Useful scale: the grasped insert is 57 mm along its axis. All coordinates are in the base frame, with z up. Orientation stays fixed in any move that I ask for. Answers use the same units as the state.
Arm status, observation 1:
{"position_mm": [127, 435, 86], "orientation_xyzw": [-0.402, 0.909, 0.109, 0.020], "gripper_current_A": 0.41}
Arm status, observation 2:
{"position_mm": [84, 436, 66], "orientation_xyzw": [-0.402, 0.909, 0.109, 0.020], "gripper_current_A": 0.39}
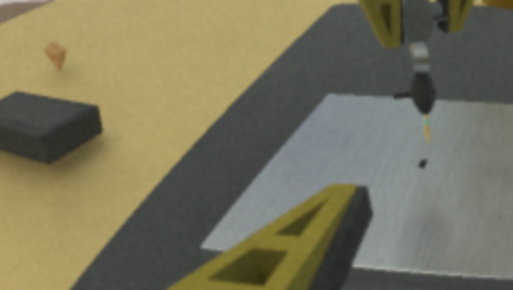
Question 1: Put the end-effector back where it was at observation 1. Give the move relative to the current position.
[43, -1, 20]
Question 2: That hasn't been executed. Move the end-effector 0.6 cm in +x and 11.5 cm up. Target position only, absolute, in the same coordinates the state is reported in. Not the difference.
[90, 436, 181]
